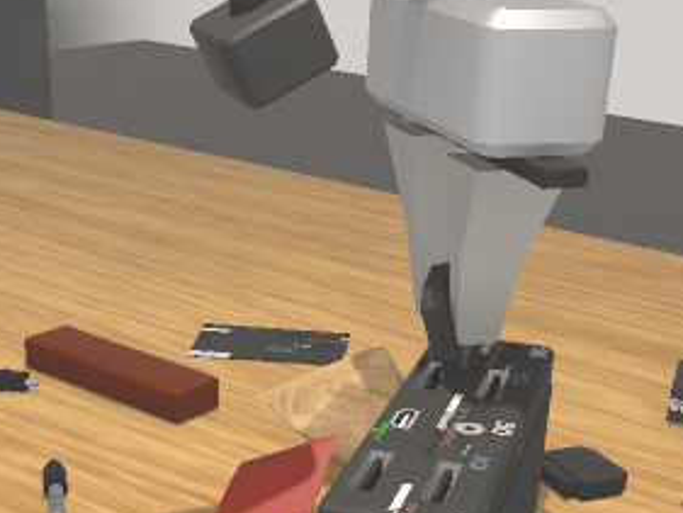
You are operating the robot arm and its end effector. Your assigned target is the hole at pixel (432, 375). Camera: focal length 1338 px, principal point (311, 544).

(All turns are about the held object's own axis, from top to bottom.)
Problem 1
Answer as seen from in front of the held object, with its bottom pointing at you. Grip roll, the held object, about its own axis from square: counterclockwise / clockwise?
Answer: counterclockwise
